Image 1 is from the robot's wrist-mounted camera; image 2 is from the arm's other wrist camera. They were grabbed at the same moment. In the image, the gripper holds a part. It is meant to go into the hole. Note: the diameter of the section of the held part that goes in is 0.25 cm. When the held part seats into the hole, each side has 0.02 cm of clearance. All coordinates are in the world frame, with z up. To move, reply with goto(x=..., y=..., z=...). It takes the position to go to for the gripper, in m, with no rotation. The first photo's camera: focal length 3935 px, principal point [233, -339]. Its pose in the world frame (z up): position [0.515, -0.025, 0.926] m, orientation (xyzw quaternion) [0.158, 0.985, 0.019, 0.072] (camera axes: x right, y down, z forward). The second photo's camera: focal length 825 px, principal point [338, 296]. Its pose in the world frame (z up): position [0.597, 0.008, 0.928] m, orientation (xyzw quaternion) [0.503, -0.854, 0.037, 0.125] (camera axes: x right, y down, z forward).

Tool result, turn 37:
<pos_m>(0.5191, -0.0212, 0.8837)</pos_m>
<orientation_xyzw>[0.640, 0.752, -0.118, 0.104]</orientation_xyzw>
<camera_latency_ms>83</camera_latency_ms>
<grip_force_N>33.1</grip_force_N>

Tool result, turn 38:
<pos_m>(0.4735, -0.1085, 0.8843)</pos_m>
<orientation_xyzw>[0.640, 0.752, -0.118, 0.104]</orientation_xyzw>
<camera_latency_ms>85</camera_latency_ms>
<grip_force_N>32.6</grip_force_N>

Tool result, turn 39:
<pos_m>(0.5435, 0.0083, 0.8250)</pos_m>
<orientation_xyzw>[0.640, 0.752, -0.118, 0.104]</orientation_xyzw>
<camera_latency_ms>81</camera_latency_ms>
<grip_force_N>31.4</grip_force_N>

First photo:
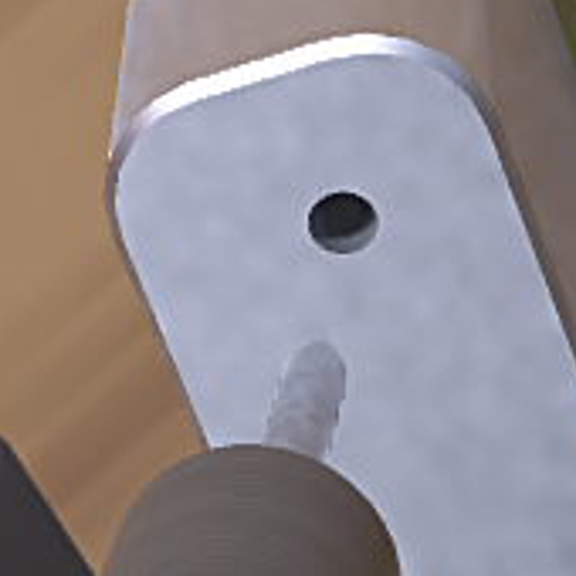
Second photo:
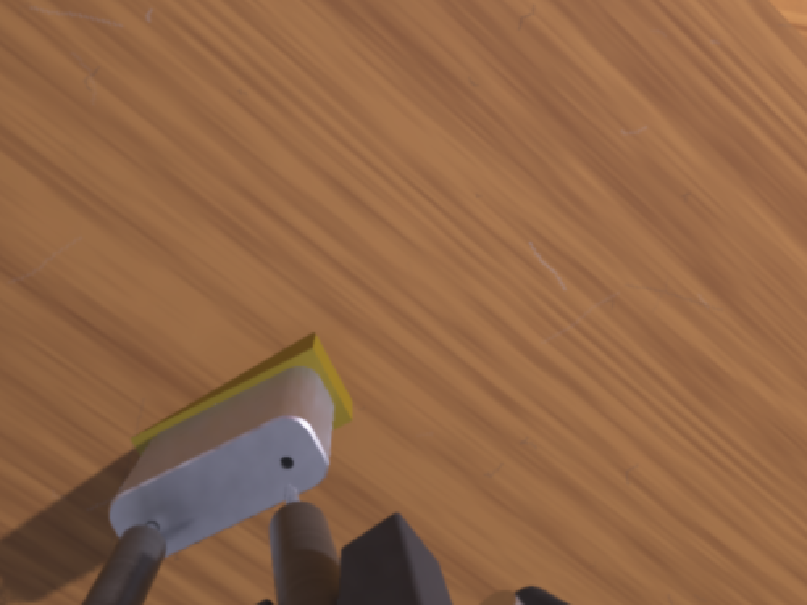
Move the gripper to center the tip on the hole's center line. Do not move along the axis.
goto(x=0.5435, y=0.0100, z=0.8244)
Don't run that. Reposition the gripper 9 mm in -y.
goto(x=0.5435, y=-0.0007, z=0.8250)
